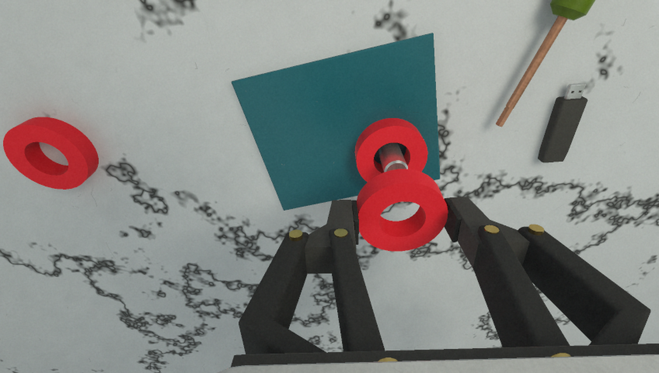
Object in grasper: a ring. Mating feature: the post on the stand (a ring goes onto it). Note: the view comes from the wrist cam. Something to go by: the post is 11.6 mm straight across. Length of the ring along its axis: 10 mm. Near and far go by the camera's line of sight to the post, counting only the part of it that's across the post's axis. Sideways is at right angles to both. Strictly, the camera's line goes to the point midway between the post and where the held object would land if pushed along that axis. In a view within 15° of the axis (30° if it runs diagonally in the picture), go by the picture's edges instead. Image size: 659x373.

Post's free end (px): (396, 171)
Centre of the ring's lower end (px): (398, 204)
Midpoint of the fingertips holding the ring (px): (399, 210)
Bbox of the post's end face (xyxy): [386, 163, 406, 180]
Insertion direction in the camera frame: [-0.04, -0.57, 0.82]
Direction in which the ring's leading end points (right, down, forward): [-0.02, -0.59, 0.81]
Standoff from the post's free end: 22 mm
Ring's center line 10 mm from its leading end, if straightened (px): (402, 219)
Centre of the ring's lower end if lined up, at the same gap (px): (406, 198)
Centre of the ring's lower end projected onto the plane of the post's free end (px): (389, 177)
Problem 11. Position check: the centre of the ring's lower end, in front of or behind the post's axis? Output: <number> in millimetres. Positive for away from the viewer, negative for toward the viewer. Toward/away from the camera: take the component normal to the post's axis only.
+2
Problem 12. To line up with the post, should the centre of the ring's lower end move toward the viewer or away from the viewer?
Toward
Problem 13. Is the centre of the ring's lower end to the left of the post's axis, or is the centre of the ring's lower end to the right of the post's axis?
Left
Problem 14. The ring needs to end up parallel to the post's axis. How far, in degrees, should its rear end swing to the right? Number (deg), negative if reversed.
+2
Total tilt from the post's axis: 2°
